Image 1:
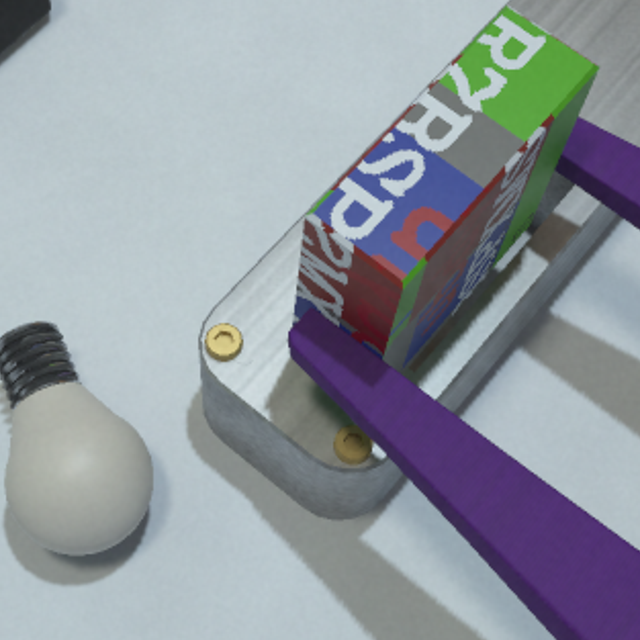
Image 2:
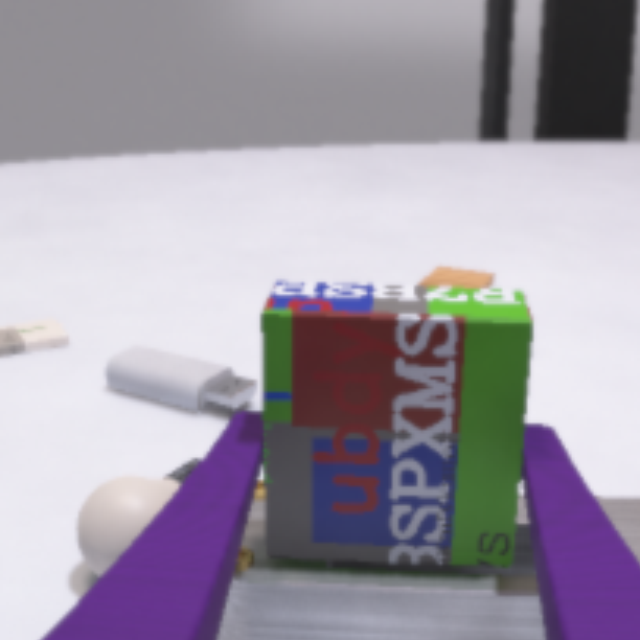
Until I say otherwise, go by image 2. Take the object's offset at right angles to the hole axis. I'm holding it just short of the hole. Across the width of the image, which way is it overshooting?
To the left.
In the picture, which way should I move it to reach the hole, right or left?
right
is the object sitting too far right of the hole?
no
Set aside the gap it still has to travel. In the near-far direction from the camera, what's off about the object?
It's too near the camera.
